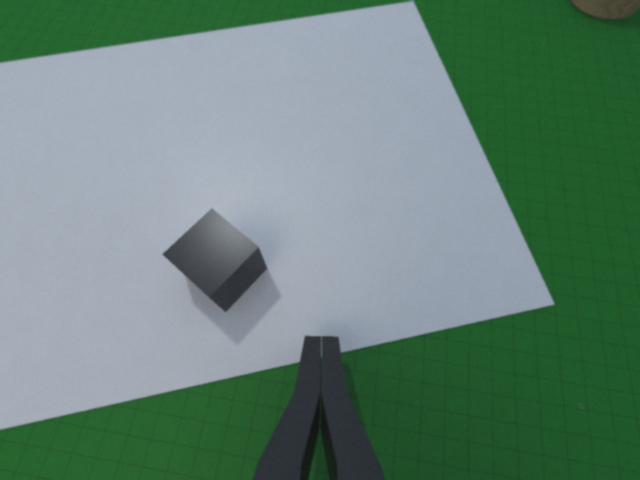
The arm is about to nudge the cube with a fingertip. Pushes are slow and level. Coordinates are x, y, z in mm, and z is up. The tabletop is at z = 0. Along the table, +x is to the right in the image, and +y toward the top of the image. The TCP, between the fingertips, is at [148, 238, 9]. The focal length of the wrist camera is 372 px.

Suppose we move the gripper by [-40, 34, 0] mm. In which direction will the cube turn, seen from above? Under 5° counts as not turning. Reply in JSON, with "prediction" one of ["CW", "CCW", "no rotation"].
{"prediction": "no rotation"}

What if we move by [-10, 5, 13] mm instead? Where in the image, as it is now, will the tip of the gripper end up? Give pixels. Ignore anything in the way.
[295, 334]

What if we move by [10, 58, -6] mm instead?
[341, 229]
